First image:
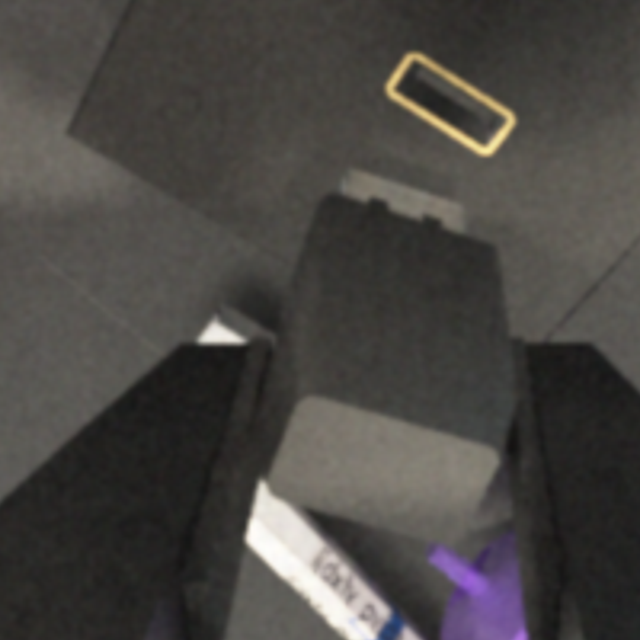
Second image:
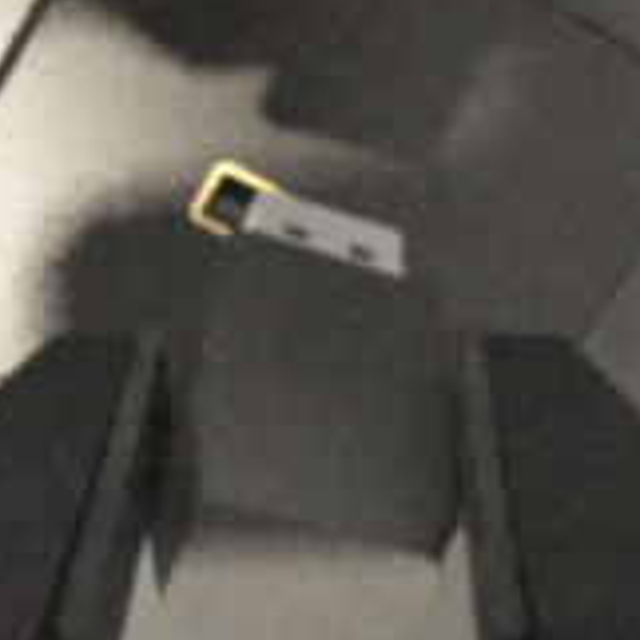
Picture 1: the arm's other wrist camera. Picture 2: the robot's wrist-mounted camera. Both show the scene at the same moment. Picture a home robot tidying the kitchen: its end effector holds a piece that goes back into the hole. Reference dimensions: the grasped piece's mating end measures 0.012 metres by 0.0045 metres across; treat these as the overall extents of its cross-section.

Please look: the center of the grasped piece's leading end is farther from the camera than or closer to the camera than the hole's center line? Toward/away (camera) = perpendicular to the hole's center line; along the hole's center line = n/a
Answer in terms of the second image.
closer

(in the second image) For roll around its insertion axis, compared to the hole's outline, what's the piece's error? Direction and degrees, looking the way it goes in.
Counterclockwise 11°

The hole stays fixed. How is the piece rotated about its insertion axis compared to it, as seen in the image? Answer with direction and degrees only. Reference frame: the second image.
counterclockwise 11 degrees

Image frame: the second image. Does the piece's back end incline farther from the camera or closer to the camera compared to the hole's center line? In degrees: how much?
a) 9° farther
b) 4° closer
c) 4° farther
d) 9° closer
c

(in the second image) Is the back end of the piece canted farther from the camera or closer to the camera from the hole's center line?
farther

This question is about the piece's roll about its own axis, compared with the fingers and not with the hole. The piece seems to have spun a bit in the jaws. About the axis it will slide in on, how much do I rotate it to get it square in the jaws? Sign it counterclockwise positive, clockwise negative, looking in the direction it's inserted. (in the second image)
20°

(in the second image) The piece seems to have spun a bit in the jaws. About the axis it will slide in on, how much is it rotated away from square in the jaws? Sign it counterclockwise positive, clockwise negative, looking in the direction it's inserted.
-20°

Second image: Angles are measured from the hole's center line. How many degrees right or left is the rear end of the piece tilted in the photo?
11° left.

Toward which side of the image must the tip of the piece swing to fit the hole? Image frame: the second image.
Left

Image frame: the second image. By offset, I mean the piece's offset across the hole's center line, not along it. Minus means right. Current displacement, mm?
-3.9 mm

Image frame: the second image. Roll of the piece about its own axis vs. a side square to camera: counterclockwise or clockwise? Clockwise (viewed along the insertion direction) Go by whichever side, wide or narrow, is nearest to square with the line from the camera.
clockwise

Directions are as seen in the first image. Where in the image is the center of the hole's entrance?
[450, 104]

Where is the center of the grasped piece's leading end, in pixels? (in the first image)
[399, 205]

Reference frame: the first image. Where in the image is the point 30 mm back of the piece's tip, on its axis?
[387, 388]

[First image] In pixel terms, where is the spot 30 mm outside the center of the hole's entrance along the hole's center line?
[394, 266]

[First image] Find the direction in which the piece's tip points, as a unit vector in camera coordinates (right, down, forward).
[-0.05, -0.39, 0.92]

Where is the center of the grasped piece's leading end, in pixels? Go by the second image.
[321, 231]

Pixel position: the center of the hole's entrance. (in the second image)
[269, 221]

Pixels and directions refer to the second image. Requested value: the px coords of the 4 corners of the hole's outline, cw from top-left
[223, 168], [340, 227], [313, 271], [195, 214]

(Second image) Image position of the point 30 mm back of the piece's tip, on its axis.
[306, 476]

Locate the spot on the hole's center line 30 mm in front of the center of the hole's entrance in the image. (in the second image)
[314, 373]

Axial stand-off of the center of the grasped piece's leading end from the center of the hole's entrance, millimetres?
14.3 mm

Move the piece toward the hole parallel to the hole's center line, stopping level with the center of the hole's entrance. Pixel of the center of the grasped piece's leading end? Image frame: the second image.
[299, 175]

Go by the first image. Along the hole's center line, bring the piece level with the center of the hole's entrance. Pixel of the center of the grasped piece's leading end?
[424, 136]
